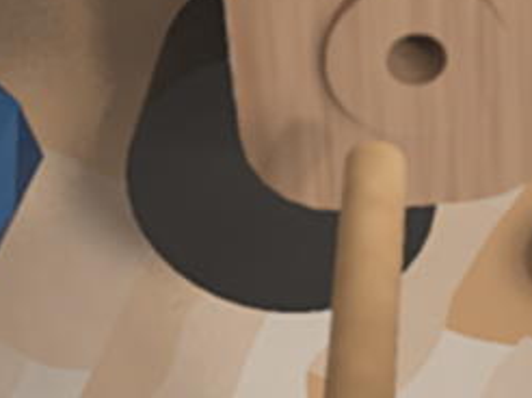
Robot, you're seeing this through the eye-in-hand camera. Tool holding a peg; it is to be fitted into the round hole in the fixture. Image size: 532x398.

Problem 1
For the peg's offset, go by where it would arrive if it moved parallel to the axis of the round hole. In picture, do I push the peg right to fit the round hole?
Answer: Yes
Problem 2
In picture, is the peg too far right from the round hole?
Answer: No
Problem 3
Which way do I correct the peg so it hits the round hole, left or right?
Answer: right
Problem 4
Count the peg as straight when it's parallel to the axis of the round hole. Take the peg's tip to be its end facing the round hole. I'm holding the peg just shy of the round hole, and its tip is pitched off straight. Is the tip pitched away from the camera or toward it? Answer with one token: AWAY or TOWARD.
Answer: TOWARD
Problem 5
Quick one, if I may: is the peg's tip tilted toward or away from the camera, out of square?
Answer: Toward
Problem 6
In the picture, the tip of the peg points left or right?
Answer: right
